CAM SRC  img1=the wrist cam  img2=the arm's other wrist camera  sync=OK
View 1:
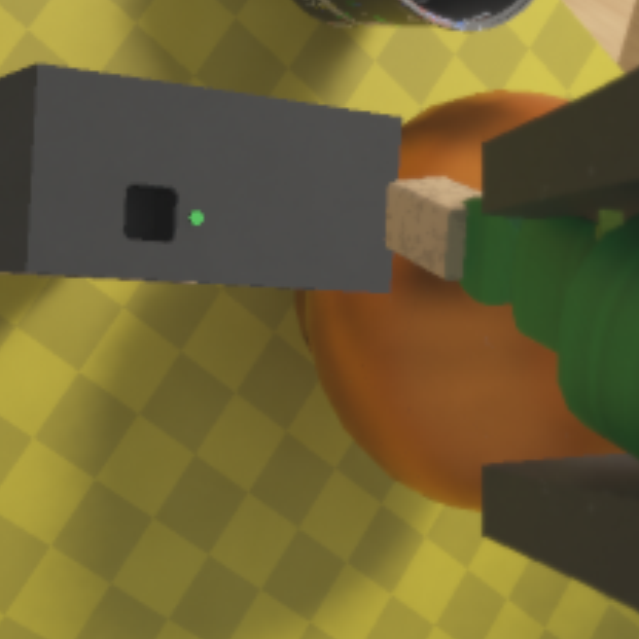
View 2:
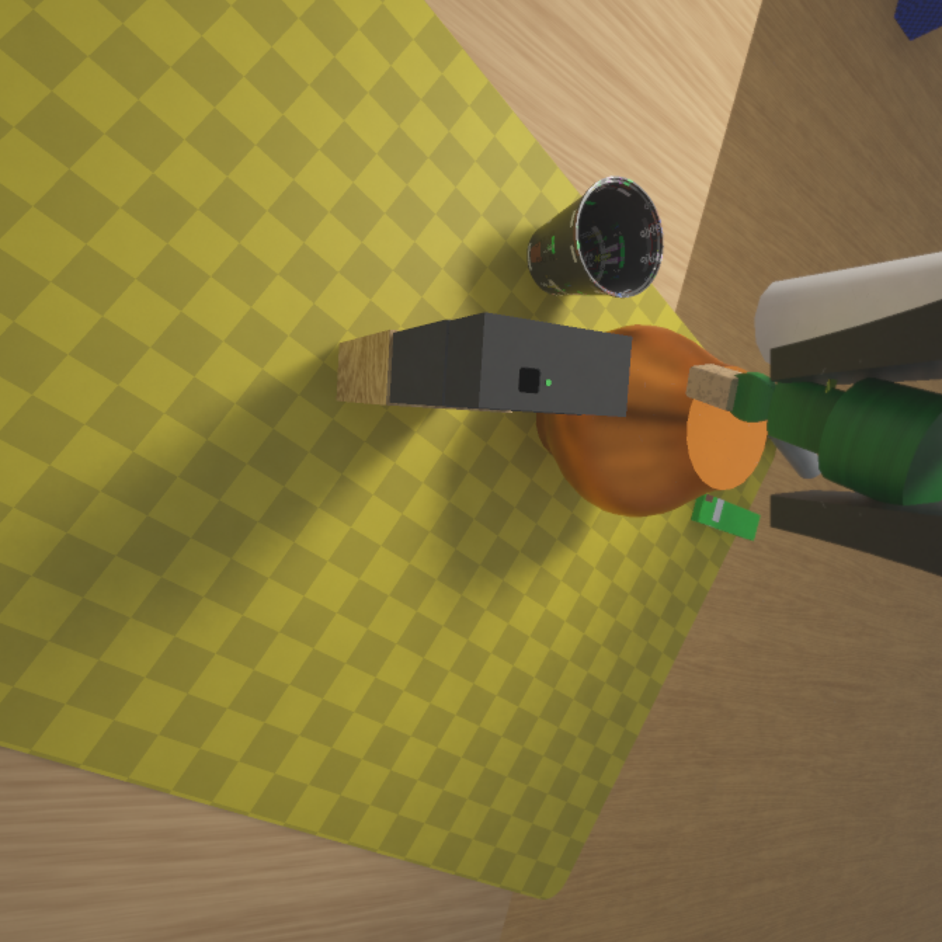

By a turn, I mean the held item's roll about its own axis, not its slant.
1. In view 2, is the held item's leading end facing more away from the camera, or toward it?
away

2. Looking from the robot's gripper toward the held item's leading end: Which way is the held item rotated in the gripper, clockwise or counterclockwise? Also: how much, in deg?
counterclockwise, 9°

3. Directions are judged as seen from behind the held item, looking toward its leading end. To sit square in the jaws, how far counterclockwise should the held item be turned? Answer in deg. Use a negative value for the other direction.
-9
